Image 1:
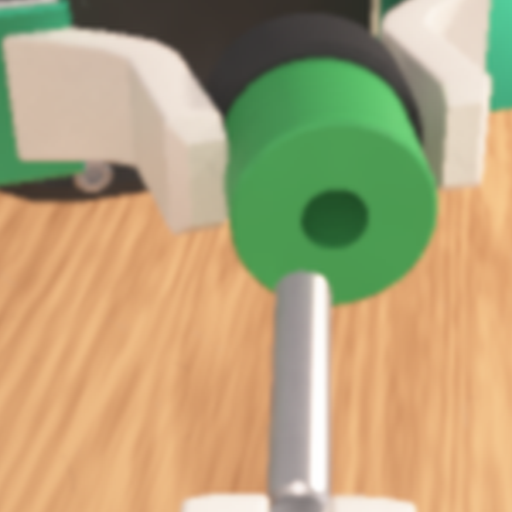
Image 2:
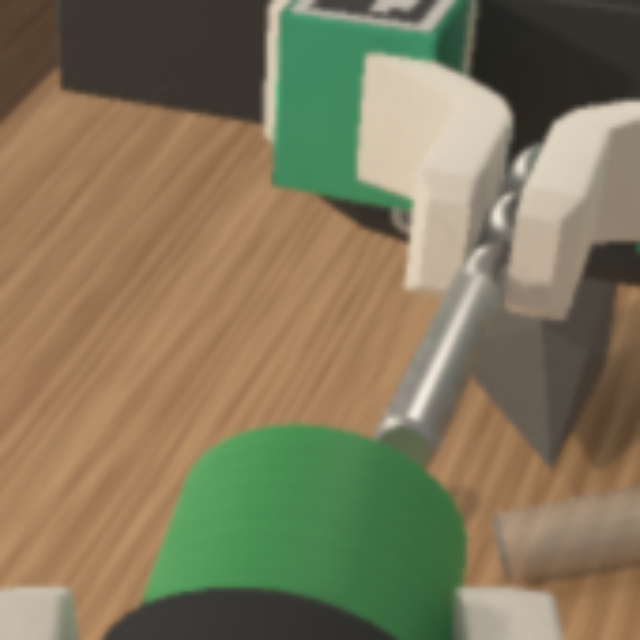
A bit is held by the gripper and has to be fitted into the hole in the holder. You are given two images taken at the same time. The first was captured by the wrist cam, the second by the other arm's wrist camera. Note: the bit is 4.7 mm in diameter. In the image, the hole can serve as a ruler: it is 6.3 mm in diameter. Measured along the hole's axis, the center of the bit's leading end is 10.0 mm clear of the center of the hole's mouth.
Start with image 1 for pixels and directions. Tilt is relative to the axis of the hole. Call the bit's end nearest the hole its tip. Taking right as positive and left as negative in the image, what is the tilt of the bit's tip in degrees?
9.0°
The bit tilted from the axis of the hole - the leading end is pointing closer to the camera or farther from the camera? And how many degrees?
closer, 6.7 deg
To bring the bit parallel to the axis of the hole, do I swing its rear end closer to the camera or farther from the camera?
closer
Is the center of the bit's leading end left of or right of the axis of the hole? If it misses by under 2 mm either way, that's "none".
left
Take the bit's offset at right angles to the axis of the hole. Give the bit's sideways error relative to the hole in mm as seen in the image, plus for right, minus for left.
-4.3 mm
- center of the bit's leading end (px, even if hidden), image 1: (302, 289)
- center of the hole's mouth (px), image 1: (335, 219)
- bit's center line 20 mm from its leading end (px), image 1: (299, 465)
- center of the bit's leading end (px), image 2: (404, 447)
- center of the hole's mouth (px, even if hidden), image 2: (322, 528)
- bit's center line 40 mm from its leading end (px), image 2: (510, 220)
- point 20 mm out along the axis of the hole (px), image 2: (368, 341)
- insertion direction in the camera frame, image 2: [-0.21, 0.64, -0.74]
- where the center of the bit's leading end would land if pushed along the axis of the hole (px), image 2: (383, 549)
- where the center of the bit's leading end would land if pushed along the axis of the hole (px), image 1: (289, 232)
